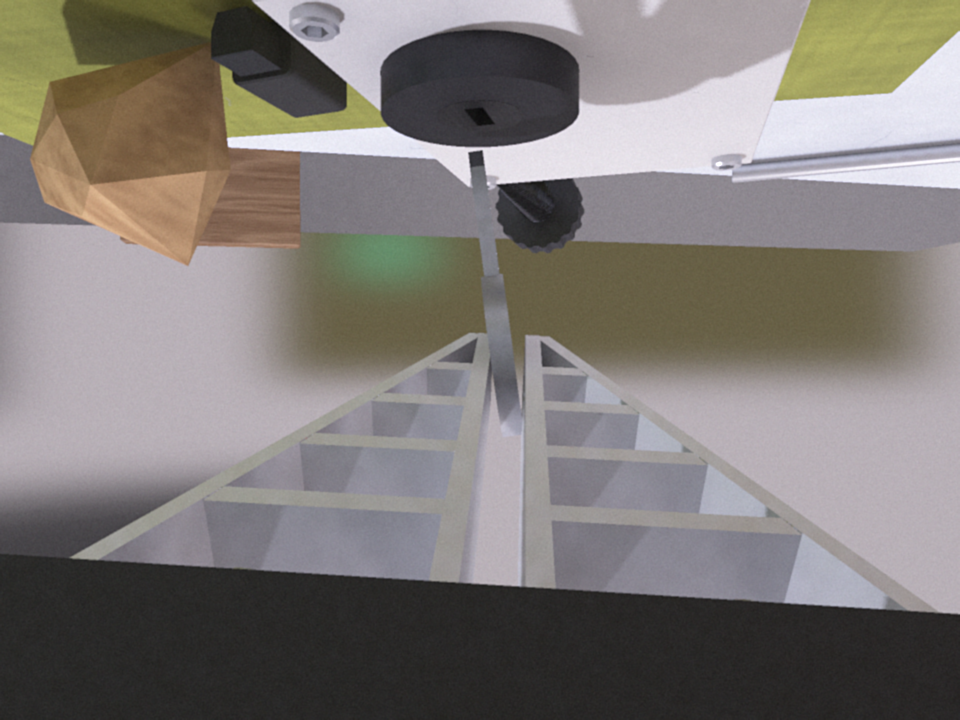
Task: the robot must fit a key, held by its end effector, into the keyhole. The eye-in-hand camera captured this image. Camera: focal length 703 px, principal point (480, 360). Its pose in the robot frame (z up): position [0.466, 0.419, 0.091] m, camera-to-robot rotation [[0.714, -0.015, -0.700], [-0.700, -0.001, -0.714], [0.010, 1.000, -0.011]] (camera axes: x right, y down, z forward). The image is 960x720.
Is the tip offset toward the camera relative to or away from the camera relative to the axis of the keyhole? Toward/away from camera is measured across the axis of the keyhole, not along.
away
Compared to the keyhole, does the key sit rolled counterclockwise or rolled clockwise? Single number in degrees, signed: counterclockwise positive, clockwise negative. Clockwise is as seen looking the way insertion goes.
-13
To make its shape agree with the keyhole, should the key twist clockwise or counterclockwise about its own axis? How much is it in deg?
counterclockwise, 13°
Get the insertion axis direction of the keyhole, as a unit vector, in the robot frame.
[0.00, 0.00, -1.00]
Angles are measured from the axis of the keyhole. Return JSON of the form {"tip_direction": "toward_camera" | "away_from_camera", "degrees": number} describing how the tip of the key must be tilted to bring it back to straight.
{"tip_direction": "away_from_camera", "degrees": 4}
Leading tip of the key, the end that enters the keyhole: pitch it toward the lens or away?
Away
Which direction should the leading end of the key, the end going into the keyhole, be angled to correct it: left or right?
right
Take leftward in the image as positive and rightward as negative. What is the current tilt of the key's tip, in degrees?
7°
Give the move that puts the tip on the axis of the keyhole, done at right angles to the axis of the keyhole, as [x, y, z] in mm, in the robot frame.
[6.9, 6.0, 0.0]
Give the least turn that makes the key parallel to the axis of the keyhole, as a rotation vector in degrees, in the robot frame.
[-8, -2, 0]
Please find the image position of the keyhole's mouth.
(480, 116)
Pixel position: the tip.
(475, 152)
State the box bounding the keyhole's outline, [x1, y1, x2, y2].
[463, 106, 495, 125]
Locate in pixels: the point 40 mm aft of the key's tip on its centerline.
(508, 394)
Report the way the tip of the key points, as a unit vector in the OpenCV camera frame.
[-0.14, -0.99, -0.06]
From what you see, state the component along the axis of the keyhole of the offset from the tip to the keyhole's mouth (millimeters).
2.6 mm
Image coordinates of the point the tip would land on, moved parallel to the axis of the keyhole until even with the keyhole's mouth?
(475, 136)
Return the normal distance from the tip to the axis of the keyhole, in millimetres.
9.2 mm
